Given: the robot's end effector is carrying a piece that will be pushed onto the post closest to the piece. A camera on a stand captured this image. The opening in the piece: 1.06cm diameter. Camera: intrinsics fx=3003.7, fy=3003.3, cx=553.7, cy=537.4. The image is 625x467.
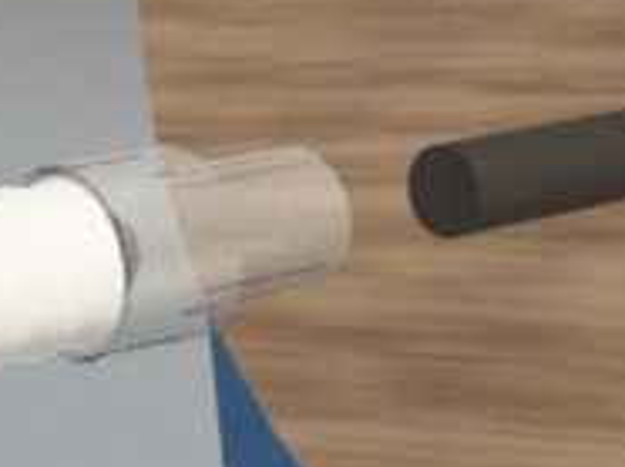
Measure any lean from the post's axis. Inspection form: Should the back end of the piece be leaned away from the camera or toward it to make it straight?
The back end should be leaned 4° toward the camera.
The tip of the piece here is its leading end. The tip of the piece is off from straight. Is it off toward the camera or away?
toward
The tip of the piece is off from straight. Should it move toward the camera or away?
away
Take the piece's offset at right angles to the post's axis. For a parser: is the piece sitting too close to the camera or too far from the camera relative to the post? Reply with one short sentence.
It is too far from the camera.
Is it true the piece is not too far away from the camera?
No
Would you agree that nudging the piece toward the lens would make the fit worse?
No
